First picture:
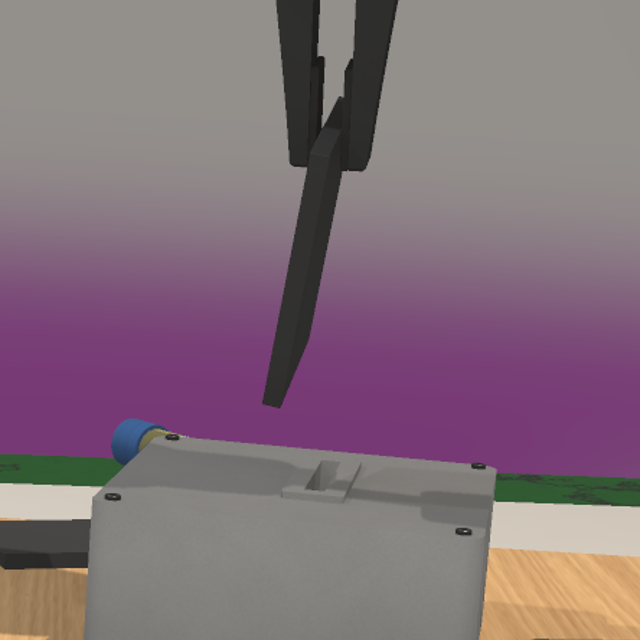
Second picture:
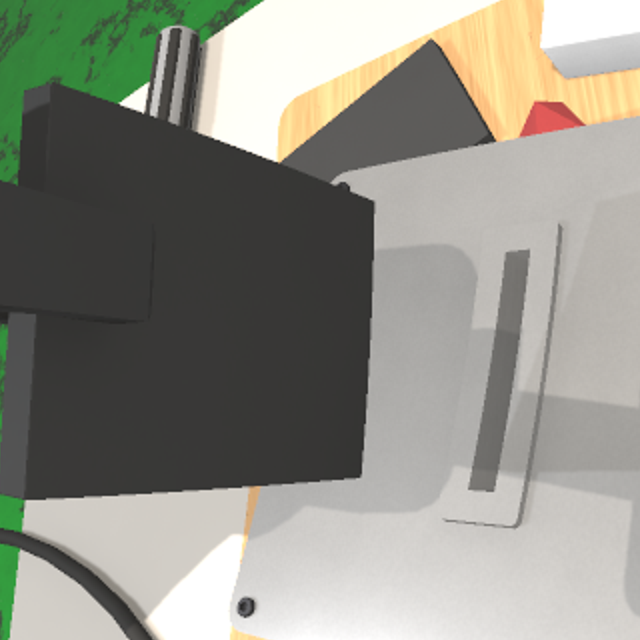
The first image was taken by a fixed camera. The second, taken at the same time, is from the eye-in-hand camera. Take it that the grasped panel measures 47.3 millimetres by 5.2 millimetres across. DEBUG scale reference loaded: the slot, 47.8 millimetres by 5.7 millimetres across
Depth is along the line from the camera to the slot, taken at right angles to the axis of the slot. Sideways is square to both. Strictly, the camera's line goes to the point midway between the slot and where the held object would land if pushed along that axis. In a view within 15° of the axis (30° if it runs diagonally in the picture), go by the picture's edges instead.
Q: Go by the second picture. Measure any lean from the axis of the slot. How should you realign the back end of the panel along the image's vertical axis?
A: Tilt it up

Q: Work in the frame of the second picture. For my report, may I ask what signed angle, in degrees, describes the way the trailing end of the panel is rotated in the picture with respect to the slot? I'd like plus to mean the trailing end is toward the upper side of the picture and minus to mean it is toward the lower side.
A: -11°

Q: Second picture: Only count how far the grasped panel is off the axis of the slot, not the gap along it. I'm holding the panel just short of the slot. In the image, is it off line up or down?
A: down

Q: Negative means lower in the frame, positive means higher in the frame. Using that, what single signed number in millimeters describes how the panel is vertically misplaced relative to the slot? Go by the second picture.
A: -11.1 mm

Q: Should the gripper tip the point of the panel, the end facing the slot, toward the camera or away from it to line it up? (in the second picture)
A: Toward the camera

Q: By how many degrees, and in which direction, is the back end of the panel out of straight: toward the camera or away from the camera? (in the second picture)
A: 15°, toward the camera

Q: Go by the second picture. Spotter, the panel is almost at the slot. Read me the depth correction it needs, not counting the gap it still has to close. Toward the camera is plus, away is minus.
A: +7.9 mm

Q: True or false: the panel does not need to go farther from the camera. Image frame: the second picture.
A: True

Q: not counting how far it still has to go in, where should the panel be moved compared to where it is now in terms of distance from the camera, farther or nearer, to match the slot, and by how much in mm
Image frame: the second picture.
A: nearer, 7.9 mm
